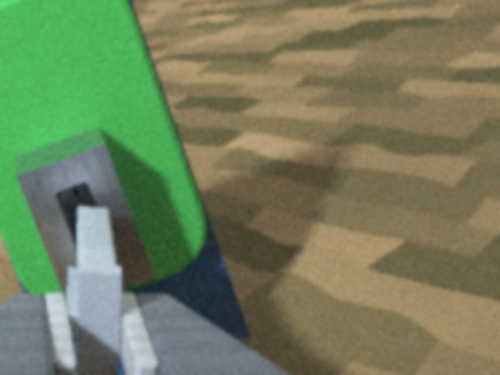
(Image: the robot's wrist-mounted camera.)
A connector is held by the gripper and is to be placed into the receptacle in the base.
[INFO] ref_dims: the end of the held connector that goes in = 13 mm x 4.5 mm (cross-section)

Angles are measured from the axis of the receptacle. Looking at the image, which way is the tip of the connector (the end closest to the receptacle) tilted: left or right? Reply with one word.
right
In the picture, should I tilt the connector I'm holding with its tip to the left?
Yes
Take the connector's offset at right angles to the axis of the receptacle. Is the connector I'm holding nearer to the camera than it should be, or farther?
It's farther than it should be.
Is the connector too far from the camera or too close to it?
Too far from the camera, by 2 mm.
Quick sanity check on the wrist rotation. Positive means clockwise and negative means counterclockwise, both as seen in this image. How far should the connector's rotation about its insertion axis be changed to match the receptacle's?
-21°
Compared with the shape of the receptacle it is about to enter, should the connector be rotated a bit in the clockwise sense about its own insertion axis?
No
